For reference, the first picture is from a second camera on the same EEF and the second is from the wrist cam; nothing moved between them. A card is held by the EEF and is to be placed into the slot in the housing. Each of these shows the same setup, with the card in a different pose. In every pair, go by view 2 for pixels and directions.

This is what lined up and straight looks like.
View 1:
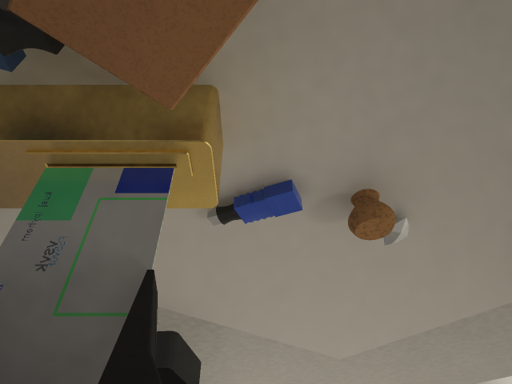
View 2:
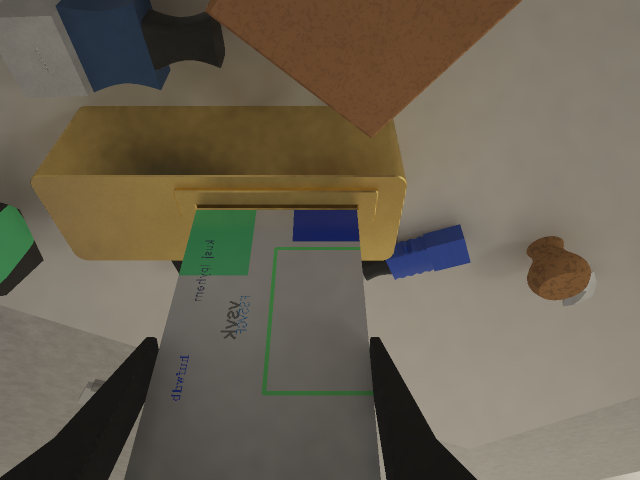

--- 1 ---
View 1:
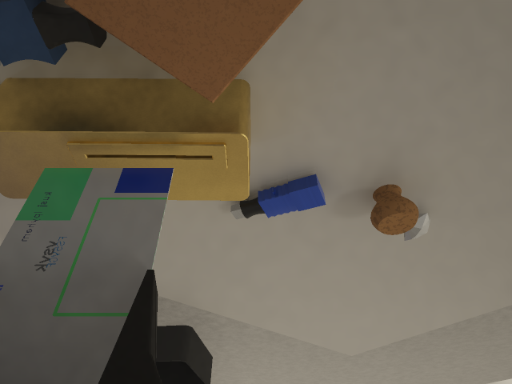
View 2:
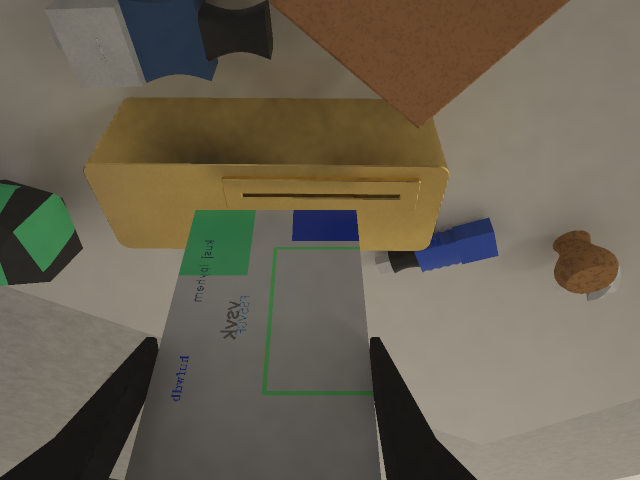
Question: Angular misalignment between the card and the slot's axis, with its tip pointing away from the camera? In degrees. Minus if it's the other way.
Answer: 0
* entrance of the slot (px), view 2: (321, 196)

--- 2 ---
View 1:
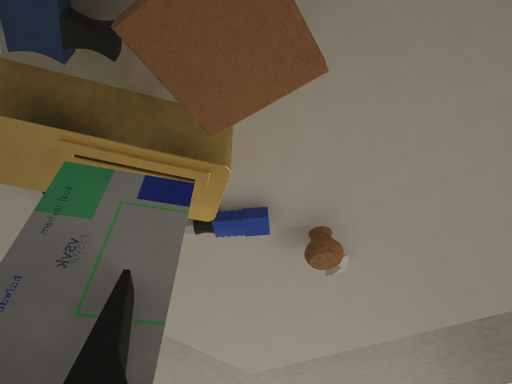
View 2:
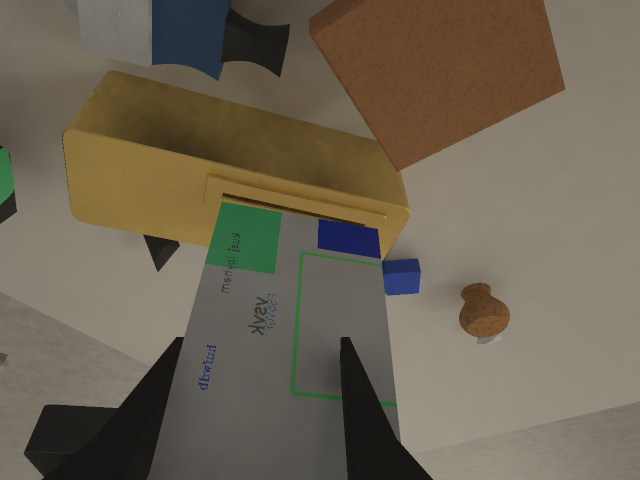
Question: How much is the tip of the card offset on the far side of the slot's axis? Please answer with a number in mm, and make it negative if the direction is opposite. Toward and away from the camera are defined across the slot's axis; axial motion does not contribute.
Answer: -8
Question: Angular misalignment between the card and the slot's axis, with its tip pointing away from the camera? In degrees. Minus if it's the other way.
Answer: 1
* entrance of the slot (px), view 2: (296, 211)

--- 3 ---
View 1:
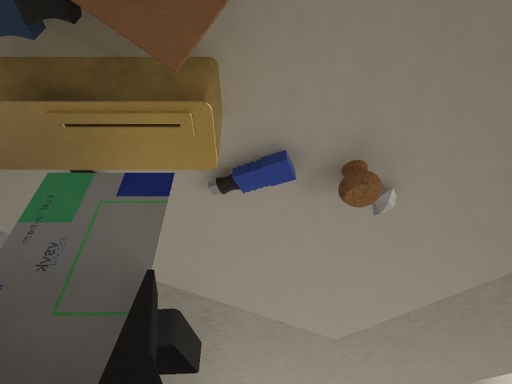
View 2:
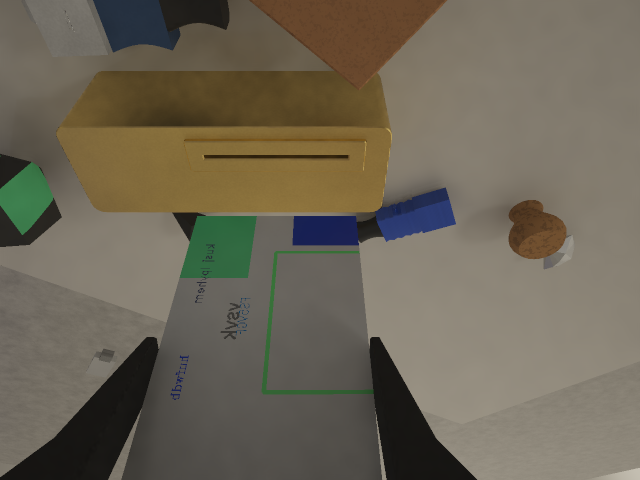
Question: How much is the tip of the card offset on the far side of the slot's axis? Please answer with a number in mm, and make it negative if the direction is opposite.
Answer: 3
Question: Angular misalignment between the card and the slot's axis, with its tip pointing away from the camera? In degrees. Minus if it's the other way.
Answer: 3
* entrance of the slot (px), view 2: (276, 157)

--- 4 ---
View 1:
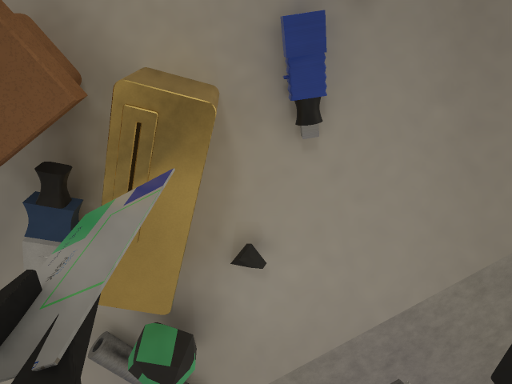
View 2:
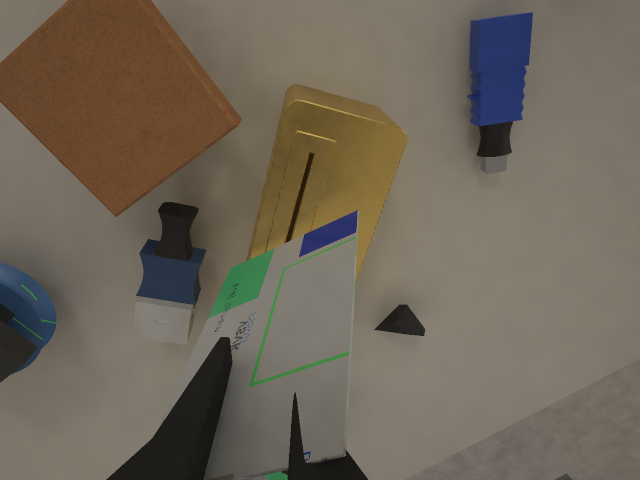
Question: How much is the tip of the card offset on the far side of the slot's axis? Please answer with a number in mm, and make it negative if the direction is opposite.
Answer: 4
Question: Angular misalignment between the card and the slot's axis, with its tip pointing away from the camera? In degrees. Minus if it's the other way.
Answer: -7
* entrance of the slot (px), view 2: (292, 225)

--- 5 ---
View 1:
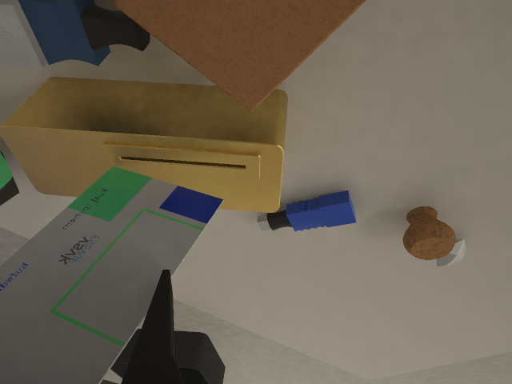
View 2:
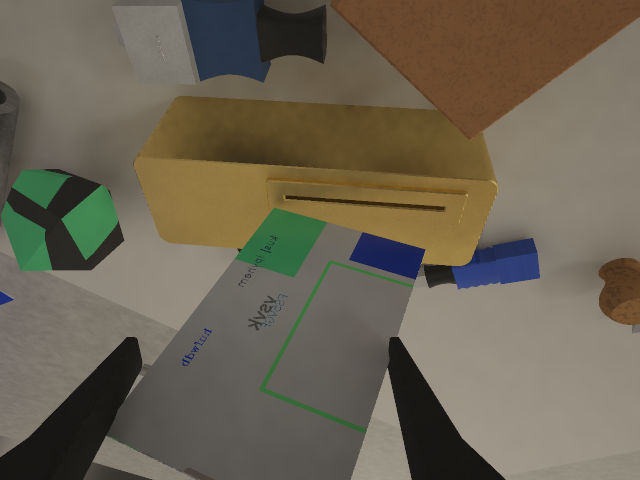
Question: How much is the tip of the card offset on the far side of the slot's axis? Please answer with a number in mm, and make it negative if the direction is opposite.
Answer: 4
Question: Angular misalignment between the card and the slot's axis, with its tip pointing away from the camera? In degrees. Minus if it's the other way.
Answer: 4
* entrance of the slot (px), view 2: (363, 203)
